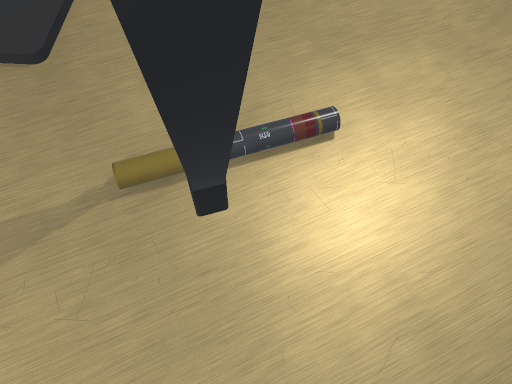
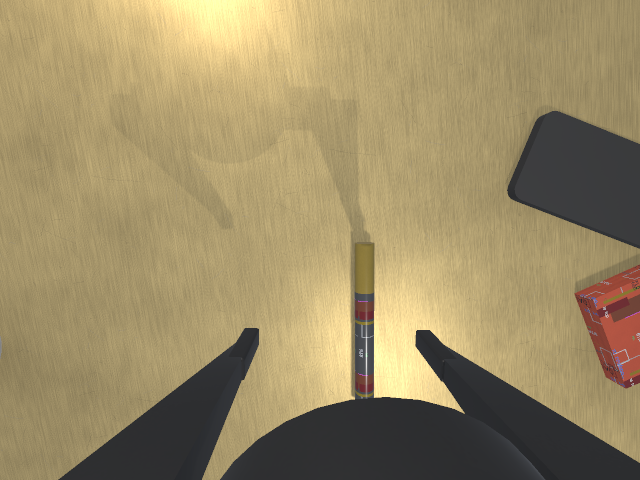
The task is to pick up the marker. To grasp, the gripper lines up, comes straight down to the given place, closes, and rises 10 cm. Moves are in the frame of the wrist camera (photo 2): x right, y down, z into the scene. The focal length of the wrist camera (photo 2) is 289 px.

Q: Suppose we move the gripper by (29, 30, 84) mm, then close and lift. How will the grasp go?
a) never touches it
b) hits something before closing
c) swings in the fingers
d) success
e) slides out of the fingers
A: d
